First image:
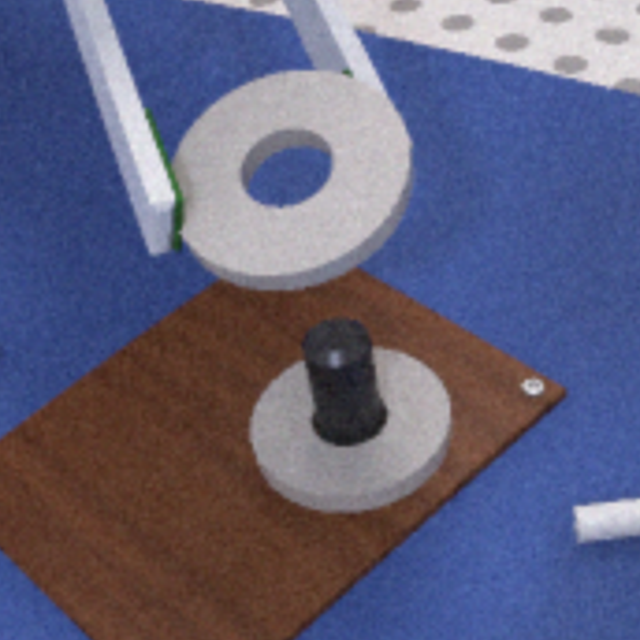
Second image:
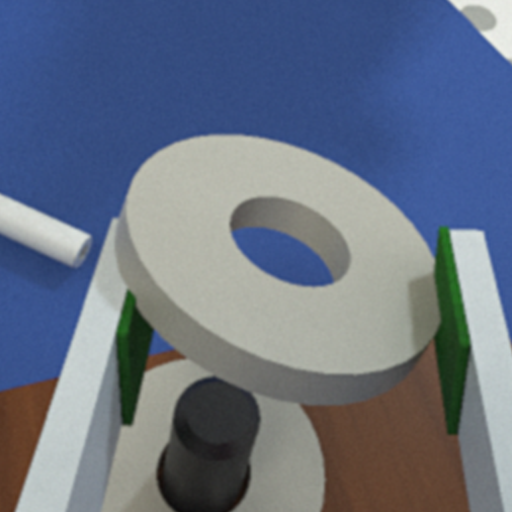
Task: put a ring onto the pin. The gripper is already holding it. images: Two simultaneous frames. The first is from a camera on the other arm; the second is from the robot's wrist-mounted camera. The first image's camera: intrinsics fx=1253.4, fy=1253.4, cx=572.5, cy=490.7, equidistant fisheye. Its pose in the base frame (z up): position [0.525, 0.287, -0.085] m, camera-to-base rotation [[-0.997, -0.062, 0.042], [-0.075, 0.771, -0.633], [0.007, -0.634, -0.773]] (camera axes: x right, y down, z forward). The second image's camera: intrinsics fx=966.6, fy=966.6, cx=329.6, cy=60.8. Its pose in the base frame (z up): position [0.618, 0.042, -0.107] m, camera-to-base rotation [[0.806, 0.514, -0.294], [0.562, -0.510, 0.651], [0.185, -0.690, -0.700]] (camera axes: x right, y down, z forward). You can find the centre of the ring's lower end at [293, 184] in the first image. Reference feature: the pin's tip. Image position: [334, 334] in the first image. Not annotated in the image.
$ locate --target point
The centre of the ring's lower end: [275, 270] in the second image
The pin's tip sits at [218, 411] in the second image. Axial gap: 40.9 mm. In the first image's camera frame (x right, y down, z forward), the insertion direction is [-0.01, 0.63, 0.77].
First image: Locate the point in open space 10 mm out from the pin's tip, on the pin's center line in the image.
[328, 298]

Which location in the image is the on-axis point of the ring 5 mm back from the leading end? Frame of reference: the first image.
[287, 169]

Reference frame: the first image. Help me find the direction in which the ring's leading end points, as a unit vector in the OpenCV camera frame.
[0.03, 0.34, 0.94]

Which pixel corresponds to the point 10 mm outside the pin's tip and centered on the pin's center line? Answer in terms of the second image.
[225, 383]

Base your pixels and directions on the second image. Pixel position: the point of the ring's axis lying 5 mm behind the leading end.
[288, 243]

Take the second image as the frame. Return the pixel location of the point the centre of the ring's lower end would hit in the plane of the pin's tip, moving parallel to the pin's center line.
[239, 404]

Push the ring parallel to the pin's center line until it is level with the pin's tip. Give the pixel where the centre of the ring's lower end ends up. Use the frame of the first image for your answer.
[322, 345]

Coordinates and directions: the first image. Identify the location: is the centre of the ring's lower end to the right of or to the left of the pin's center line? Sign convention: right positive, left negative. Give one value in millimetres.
-3

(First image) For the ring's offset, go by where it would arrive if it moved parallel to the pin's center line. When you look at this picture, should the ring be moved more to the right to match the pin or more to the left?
right

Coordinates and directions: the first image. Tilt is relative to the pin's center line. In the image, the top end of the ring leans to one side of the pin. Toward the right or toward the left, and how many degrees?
Toward the left, 7°

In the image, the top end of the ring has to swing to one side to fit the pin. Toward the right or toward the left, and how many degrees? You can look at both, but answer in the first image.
Toward the right, 7°

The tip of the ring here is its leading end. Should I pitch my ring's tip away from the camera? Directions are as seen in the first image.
No.

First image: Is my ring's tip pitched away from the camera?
Yes.

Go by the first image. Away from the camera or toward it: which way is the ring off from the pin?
toward

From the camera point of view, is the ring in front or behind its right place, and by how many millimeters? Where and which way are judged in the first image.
In front, 2 mm
